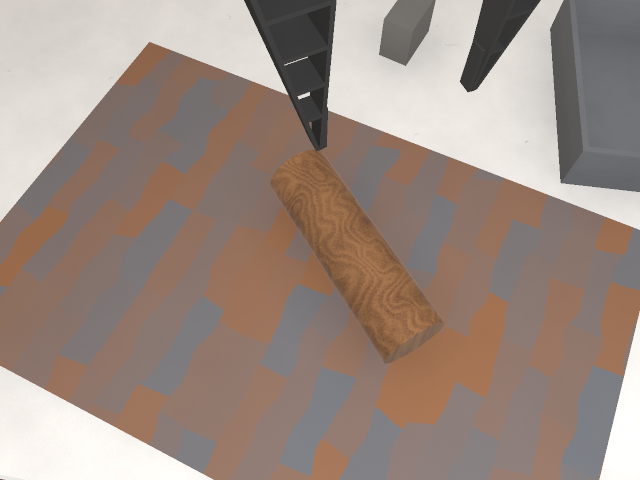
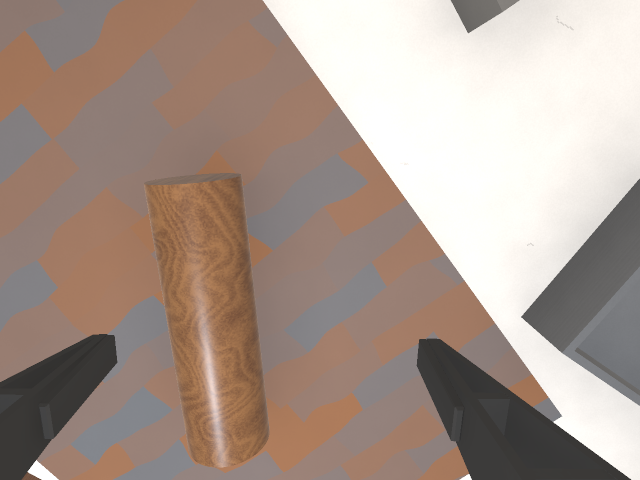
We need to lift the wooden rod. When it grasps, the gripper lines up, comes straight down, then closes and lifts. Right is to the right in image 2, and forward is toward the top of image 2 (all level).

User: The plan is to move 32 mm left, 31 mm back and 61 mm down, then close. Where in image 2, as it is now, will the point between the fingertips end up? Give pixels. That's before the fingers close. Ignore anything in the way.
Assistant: (209, 344)

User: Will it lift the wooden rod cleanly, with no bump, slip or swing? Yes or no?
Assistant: No
